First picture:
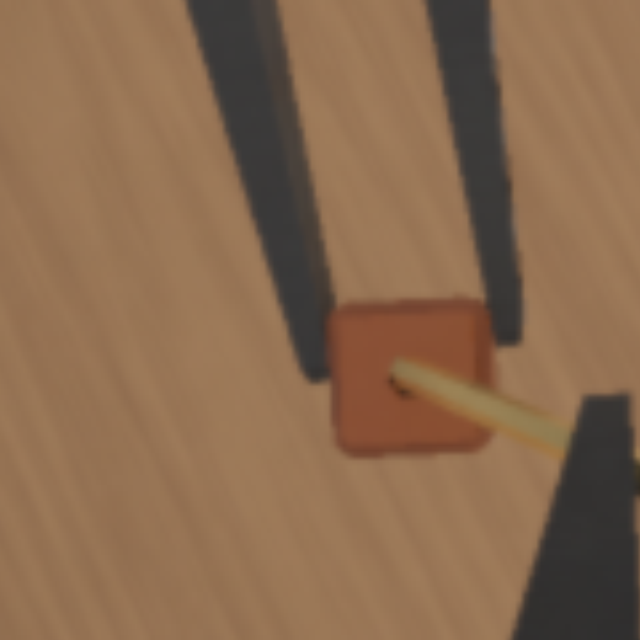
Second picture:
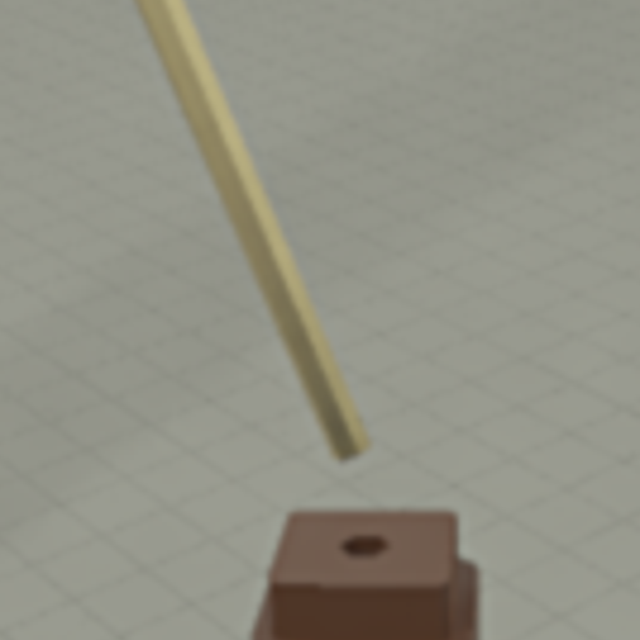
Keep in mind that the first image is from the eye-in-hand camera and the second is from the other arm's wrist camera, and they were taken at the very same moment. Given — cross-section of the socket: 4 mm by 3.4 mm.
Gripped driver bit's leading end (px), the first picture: [405, 371]
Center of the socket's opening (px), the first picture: [407, 379]
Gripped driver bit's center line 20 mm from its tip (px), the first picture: [474, 401]
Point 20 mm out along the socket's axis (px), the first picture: [391, 385]
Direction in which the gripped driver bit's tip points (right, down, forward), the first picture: [-0.38, -0.08, 0.92]
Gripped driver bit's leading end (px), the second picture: [353, 454]
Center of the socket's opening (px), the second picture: [365, 545]
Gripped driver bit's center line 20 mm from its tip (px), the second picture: [242, 196]
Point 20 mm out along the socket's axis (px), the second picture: [352, 289]
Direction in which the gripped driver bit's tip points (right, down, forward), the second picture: [0.39, 0.88, 0.27]
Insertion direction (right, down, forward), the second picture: [0.06, 0.89, 0.46]
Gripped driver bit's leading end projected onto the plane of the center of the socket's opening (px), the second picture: [358, 551]
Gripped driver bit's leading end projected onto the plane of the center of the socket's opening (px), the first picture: [411, 368]
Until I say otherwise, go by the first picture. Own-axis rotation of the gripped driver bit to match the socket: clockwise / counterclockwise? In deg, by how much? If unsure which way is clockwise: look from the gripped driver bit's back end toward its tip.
Can't tell exactly from this view: probably between 34° clockwise and 6° counterclockwise. I'd look again from closer, or from another side.
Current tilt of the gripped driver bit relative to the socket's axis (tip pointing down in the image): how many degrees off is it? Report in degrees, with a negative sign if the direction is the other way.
-6
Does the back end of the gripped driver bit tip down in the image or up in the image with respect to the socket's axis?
Down
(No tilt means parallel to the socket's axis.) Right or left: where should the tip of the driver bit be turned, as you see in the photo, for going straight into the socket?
right
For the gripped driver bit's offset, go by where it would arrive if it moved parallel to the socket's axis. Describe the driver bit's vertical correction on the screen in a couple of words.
Move it down
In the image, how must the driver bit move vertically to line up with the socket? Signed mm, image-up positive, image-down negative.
-1 mm
